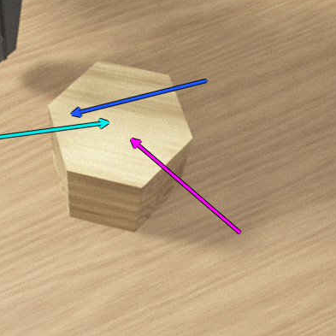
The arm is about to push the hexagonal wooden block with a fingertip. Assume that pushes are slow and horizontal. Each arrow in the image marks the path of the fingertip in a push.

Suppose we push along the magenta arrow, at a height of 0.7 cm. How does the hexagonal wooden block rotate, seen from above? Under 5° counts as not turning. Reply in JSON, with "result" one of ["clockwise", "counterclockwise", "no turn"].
{"result": "counterclockwise"}
